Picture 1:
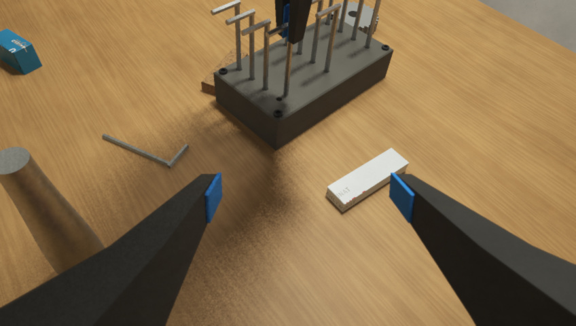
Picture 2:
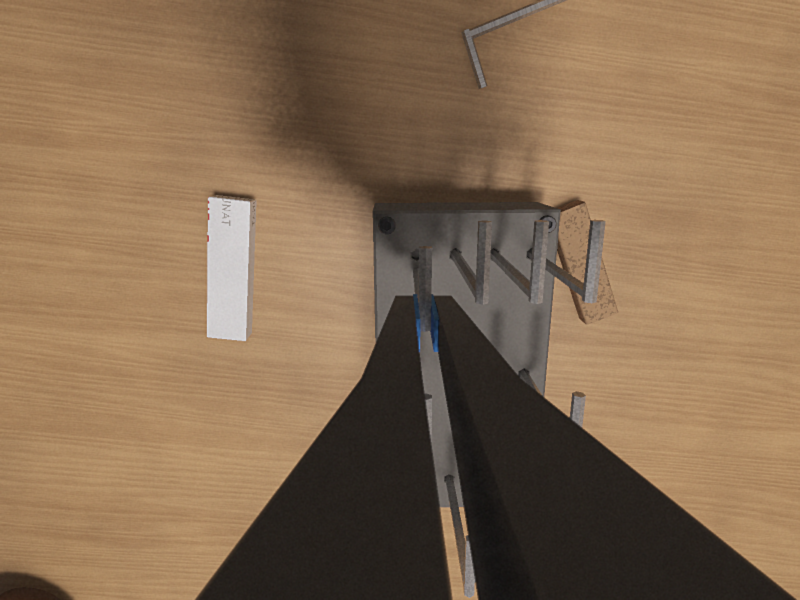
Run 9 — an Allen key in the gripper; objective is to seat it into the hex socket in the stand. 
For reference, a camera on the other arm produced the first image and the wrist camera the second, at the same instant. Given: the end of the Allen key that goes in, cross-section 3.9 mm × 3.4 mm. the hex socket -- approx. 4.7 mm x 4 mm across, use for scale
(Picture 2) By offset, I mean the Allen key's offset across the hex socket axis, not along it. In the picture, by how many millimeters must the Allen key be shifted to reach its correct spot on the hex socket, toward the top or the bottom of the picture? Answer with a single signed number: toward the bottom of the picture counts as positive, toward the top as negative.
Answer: -6.8 mm
